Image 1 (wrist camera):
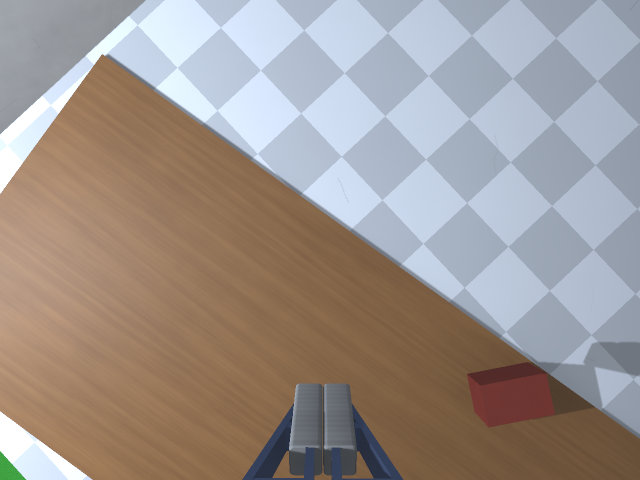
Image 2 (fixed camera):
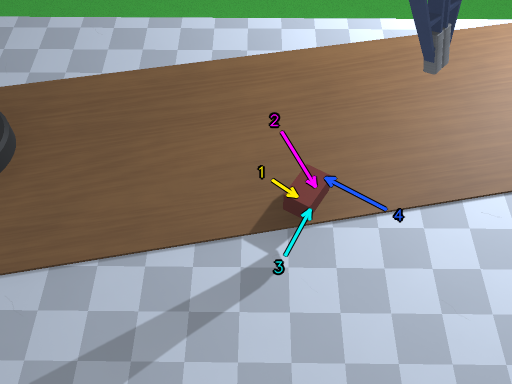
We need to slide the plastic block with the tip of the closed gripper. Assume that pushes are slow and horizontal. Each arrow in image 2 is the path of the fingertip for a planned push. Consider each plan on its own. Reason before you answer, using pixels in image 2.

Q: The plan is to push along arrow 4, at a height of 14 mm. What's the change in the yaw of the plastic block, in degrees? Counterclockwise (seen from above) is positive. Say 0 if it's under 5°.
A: Center of mass: (307, 192)
Path: (385, 209) to (326, 178)
Looking along the push, its line passes 18 mm right of the center of mass.
Pushing on the right turns it counterclockwise.
Answer: 26

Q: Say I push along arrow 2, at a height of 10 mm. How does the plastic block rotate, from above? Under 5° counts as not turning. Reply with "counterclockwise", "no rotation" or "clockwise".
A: Center of mass: (307, 192)
Path: (282, 132) to (315, 186)
Looking along the push, its line passes 9 mm left of the center of mass.
Pushing on the left turns it clockwise.
Answer: clockwise
